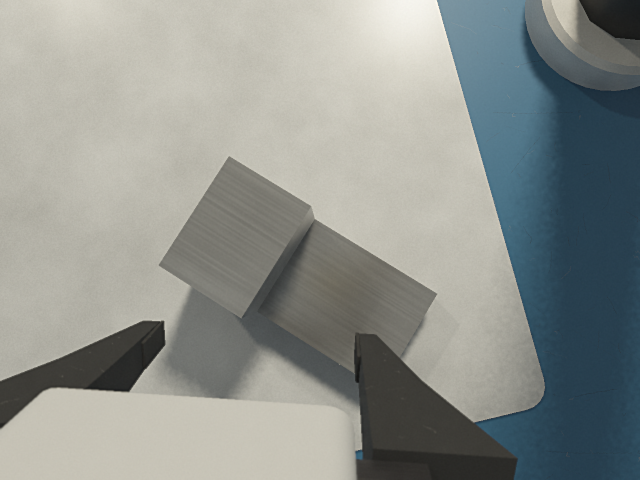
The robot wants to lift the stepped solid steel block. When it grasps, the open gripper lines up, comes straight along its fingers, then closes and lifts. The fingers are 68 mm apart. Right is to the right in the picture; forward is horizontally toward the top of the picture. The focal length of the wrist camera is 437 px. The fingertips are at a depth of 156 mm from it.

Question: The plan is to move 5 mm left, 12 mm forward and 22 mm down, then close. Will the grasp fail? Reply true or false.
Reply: true

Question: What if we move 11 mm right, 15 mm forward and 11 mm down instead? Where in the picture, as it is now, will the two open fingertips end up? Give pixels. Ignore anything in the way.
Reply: [204, 289] and [380, 299]

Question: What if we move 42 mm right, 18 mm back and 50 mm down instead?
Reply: [293, 359] and [439, 368]

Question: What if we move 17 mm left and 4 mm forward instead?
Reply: [117, 321] and [305, 332]

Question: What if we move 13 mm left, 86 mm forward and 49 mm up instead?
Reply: [56, 28] and [310, 38]

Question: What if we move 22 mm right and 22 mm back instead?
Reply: [225, 395] and [418, 408]

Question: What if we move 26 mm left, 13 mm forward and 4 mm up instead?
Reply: [89, 297] and [280, 308]

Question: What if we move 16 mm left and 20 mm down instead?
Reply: [143, 326] and [311, 336]
